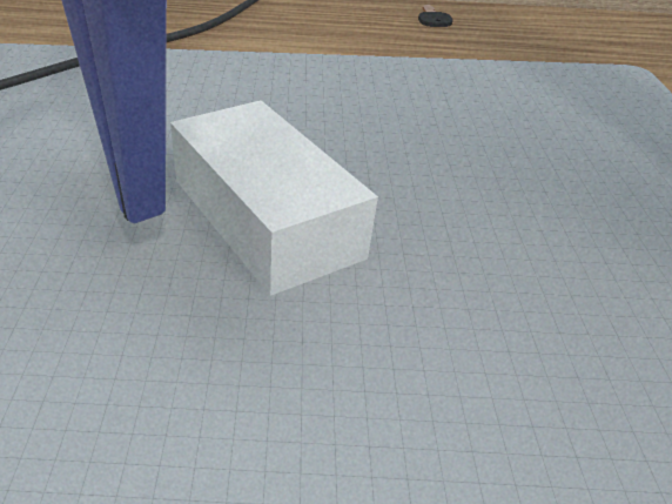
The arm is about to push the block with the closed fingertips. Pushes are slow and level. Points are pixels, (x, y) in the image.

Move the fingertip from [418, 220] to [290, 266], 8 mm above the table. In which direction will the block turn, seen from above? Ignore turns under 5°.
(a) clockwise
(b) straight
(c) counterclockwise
a

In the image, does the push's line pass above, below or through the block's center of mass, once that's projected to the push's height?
Below it

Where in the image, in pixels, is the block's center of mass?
[265, 188]

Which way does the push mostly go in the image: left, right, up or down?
left
